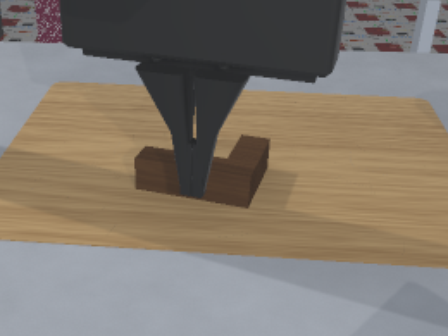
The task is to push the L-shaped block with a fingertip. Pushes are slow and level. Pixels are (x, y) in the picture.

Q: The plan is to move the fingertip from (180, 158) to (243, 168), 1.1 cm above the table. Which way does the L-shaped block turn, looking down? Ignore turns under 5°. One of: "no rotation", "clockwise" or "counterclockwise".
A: clockwise
